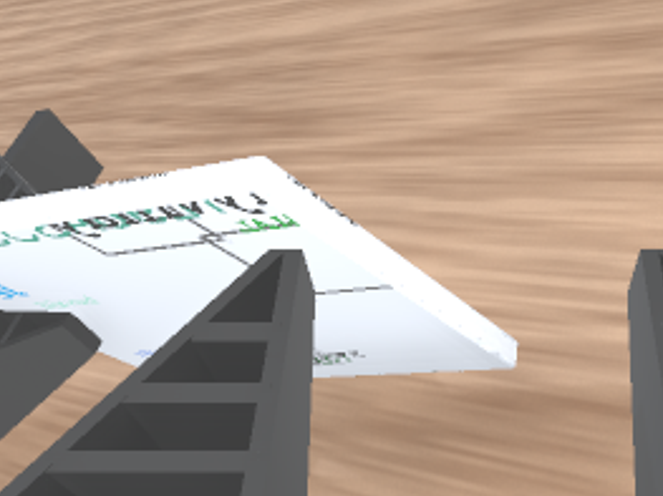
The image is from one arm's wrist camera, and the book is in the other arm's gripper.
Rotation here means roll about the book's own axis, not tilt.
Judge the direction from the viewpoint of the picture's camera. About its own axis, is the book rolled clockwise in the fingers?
no
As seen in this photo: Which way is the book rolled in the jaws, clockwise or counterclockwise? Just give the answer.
counterclockwise
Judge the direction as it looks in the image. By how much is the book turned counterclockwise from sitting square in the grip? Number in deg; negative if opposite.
17
